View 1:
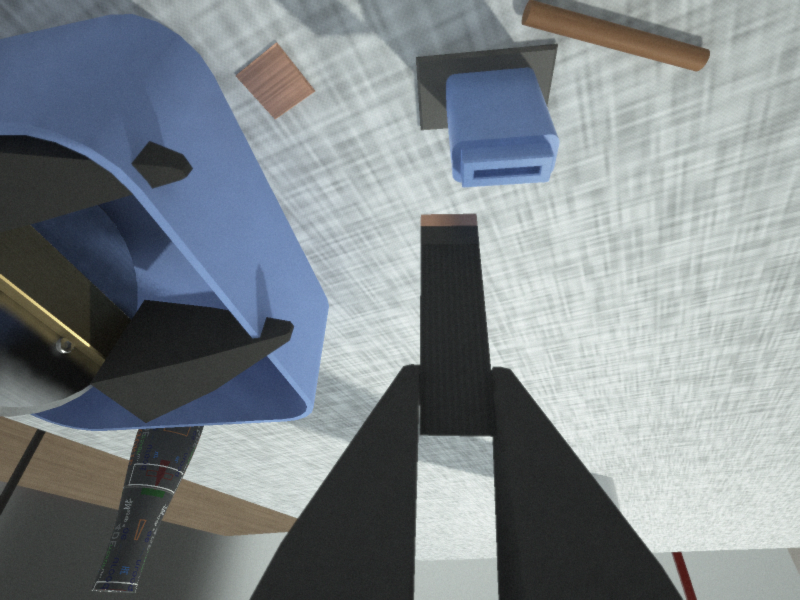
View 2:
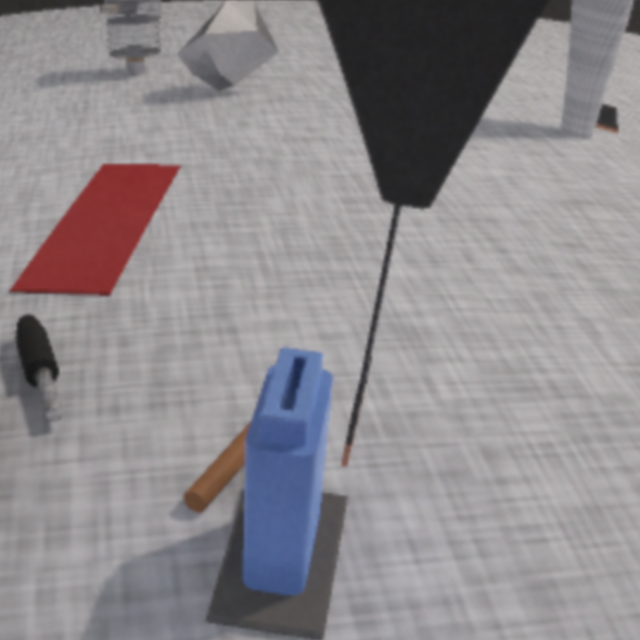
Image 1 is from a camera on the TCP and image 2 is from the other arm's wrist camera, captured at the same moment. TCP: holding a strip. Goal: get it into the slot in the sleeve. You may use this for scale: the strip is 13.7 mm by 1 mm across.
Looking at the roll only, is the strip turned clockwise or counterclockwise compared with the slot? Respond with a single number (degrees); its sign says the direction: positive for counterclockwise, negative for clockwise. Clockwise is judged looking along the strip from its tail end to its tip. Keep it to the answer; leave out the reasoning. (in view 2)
-3
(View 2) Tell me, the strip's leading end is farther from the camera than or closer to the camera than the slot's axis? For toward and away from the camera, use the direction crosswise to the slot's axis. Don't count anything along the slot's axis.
closer
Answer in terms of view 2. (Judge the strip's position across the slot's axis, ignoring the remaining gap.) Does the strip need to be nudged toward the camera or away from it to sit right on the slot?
Away from it
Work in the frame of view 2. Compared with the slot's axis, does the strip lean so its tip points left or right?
left
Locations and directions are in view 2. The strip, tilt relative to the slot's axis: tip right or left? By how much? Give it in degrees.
4° left
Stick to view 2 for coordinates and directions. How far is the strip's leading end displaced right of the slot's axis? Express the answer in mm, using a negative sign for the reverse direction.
9.6
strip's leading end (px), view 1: [448, 215]
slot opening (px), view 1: [506, 172]
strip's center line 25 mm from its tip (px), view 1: [452, 298]
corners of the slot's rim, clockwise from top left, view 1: [474, 171], [540, 166], [539, 174], [473, 178]
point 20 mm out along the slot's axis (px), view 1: [519, 233]
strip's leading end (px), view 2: [351, 436]
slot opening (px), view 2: [293, 381]
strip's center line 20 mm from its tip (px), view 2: [374, 322]
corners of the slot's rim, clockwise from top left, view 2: [293, 355], [306, 357], [292, 409], [279, 407]
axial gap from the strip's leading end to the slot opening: 1.1 mm
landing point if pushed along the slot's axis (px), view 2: [350, 442]
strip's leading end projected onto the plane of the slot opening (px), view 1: [448, 212]
